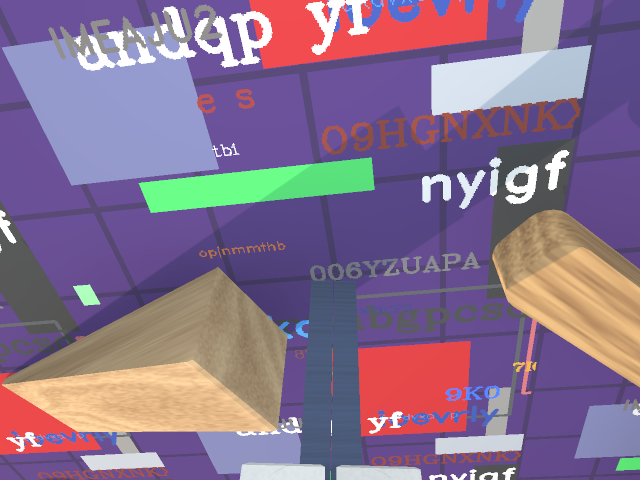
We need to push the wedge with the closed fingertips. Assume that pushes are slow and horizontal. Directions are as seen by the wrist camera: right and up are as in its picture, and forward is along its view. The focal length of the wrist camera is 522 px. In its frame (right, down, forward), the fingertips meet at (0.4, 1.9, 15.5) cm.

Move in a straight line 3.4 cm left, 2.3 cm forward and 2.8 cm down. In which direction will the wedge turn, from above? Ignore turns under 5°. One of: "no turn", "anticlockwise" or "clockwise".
clockwise
